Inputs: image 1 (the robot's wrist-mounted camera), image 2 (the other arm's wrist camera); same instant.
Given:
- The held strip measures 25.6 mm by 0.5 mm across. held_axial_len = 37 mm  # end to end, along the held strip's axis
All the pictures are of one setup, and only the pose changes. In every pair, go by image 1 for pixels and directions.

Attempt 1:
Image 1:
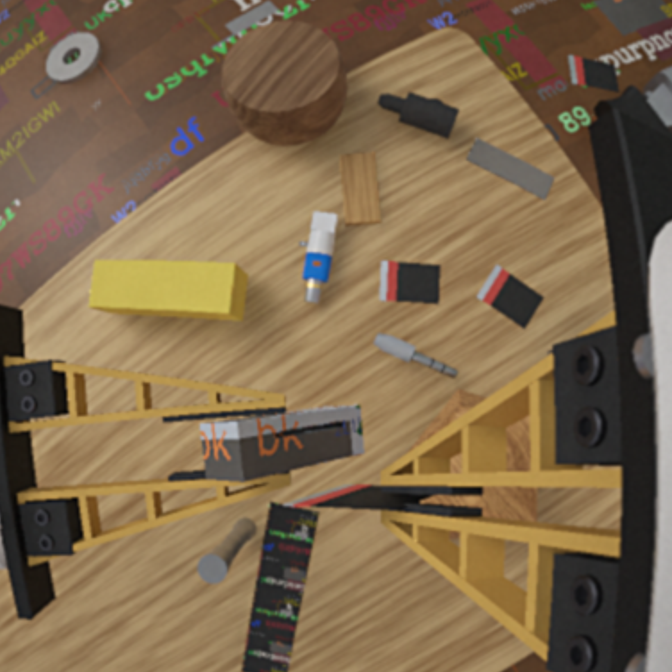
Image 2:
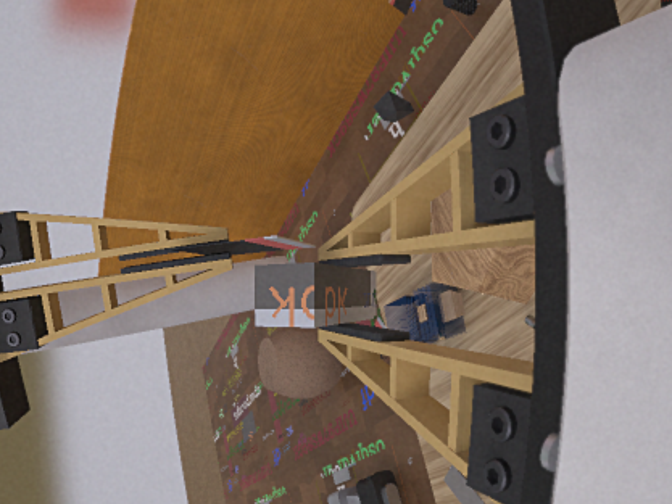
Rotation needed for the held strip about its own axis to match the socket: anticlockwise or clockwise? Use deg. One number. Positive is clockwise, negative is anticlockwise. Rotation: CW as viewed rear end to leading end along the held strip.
1.0
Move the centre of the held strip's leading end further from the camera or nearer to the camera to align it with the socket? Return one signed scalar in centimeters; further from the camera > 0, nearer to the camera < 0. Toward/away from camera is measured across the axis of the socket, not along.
-0.2
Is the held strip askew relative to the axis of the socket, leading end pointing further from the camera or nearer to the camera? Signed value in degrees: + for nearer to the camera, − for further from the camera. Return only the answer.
-0.6
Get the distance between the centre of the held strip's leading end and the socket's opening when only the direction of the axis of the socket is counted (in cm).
0.0 cm

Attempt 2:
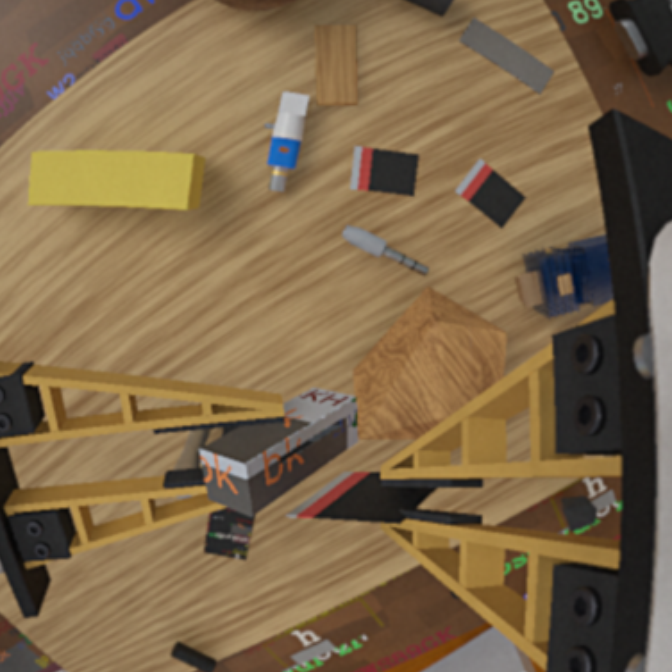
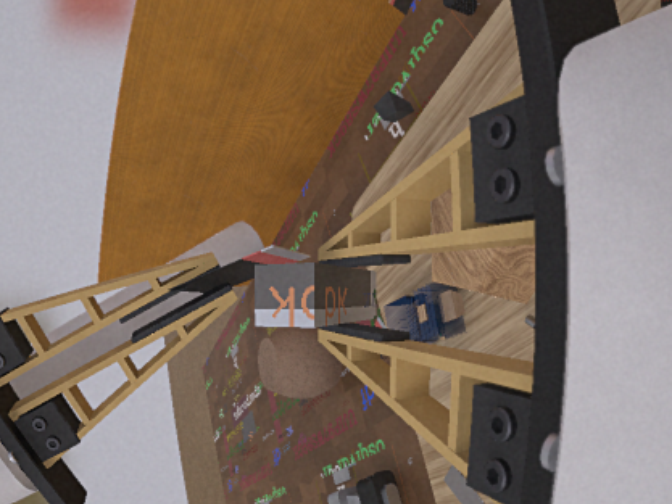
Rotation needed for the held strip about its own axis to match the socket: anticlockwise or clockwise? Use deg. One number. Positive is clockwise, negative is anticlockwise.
1.7
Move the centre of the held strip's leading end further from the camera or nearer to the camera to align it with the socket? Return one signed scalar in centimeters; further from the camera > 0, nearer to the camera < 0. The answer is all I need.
-0.8
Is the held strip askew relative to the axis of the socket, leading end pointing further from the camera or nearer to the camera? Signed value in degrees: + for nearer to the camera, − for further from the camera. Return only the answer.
-12.6
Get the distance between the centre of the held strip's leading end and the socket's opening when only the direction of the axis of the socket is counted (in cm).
0.1 cm

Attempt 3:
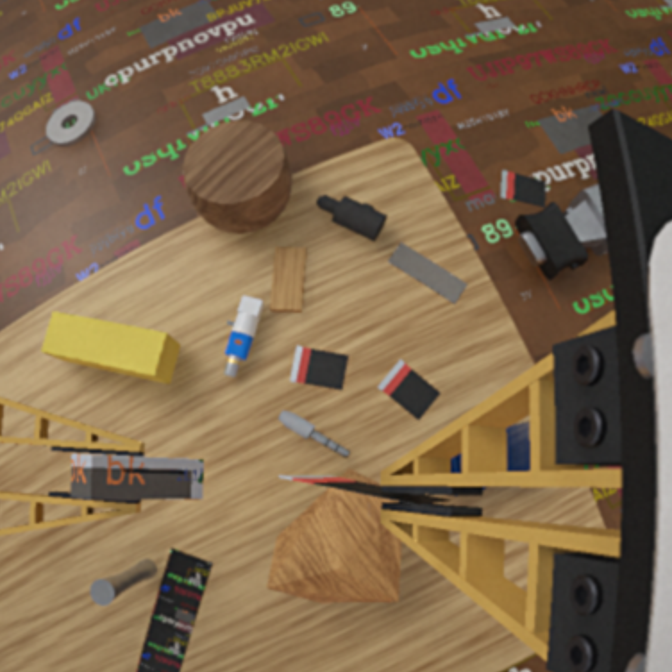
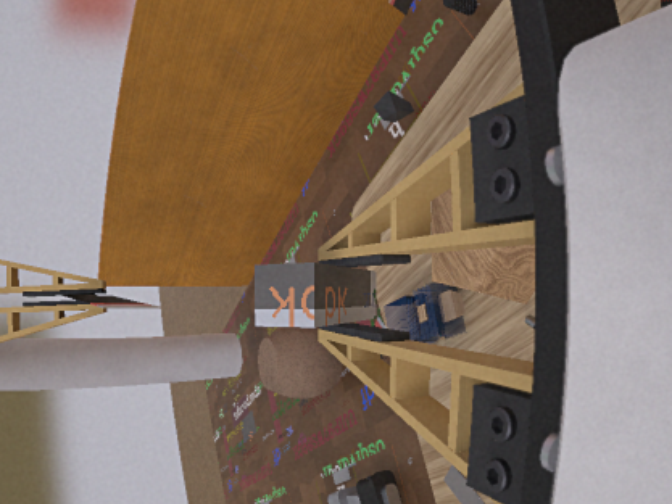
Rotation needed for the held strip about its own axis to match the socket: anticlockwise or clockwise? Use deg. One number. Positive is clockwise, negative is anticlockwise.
0.0
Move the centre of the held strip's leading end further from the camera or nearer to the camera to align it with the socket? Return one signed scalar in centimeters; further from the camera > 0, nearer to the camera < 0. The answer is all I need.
-0.2
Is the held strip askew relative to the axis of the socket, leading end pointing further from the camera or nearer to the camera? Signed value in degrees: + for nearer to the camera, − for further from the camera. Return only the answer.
11.8
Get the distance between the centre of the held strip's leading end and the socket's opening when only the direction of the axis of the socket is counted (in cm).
6.9 cm
